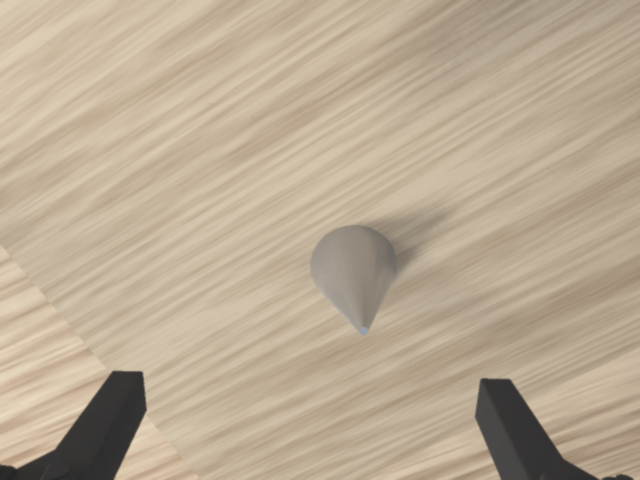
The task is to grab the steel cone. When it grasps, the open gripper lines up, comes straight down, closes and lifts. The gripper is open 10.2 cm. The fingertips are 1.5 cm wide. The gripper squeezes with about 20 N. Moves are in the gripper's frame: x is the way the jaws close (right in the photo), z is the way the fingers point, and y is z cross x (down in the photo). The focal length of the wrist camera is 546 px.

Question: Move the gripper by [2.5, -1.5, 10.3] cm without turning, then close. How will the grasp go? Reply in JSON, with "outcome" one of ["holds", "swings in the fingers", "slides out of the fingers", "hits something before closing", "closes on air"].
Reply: {"outcome": "closes on air"}

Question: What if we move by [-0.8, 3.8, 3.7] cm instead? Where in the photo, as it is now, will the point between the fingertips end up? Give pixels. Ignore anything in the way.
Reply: [290, 420]

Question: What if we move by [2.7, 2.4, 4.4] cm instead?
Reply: [379, 380]

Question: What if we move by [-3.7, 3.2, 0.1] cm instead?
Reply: [198, 474]

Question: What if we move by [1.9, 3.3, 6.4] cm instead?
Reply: [355, 370]
